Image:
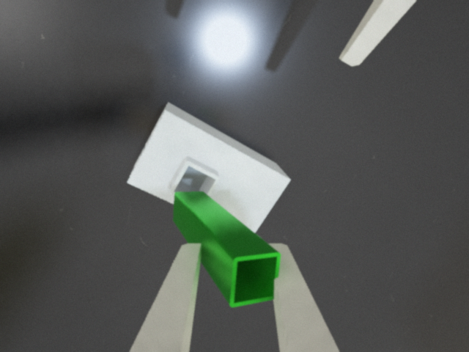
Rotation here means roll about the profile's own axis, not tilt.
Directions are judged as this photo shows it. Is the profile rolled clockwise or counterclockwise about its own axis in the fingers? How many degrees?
Clockwise, 5°
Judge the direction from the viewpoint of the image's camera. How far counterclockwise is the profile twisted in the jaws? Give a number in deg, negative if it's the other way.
-5
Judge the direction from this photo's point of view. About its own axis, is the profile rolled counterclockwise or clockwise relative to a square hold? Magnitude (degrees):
Clockwise, 5°
